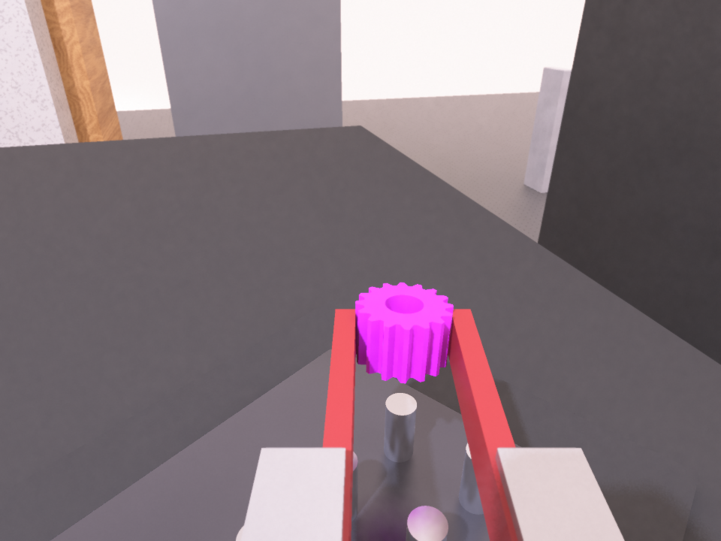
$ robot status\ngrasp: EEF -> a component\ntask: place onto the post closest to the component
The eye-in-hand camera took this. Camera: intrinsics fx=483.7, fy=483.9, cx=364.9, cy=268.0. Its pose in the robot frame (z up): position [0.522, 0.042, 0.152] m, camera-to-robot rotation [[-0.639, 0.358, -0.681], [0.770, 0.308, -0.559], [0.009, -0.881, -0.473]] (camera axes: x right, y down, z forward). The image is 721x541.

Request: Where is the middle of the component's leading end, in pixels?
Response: (400, 354)
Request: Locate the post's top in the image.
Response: (401, 403)
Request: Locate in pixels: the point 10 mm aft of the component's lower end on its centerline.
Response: (402, 324)
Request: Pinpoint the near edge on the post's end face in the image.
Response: (400, 415)
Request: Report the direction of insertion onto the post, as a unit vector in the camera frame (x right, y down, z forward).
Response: [-0.01, 0.88, 0.47]
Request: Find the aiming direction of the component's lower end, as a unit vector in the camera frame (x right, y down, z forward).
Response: [-0.03, 0.91, 0.41]
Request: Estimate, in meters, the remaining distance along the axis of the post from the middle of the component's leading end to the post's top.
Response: 0.0222 m
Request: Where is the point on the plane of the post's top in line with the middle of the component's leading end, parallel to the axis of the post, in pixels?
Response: (397, 411)
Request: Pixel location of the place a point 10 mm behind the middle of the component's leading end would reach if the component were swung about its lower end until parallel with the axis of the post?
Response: (402, 325)
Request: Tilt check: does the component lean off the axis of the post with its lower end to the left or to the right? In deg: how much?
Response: 0.7° left
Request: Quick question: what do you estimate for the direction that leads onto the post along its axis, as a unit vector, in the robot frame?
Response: [0.00, 0.00, -1.00]
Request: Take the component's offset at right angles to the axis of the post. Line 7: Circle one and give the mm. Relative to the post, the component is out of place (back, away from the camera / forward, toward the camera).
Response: Forward, toward the camera, 3.6 mm
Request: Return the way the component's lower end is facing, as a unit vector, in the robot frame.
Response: [0.06, 0.03, -1.00]
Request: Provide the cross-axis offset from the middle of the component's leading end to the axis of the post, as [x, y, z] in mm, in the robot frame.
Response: [-3.5, -1.2, 0.0]
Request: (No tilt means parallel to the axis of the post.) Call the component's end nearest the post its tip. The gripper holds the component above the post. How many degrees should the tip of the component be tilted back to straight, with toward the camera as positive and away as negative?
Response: -4.0°
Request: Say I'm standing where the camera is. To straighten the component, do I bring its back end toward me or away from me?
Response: Toward
